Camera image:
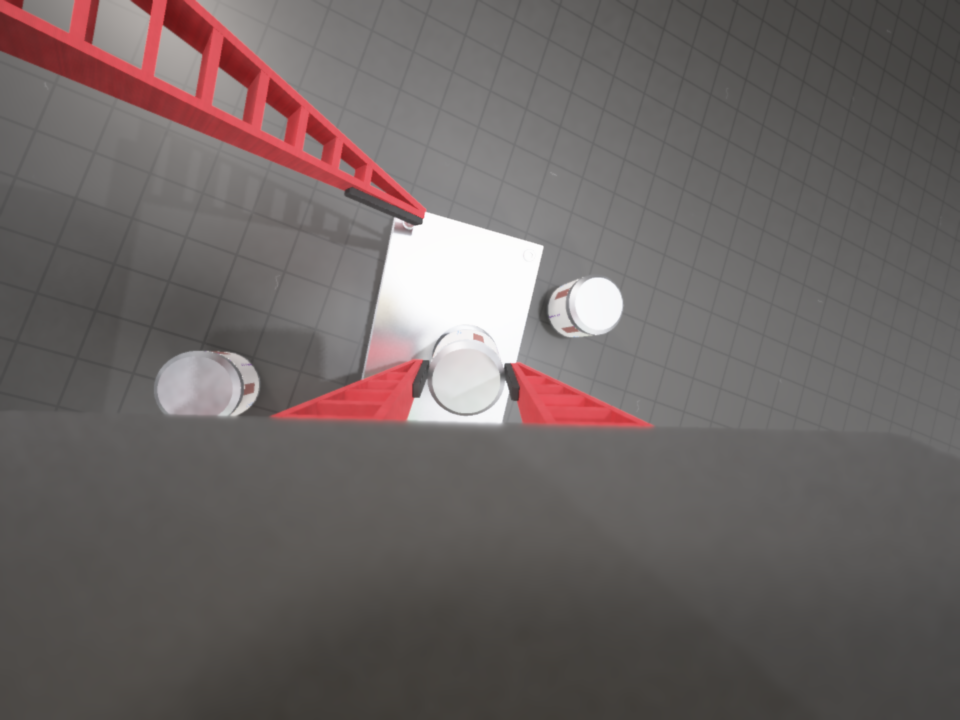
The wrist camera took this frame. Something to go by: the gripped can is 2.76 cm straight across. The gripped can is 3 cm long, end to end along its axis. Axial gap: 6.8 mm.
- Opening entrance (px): (465, 358)
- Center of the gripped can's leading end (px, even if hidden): (467, 360)
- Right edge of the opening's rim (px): (498, 357)
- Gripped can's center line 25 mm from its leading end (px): (466, 377)
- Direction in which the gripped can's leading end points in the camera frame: [-0.02, -0.24, 0.97]
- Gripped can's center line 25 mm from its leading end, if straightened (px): (479, 369)
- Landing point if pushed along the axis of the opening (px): (464, 358)
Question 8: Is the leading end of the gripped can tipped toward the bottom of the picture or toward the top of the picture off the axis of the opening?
Up
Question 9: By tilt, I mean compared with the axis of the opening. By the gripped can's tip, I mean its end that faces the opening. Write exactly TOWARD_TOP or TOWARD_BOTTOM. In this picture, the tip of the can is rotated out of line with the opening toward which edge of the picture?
TOWARD_TOP
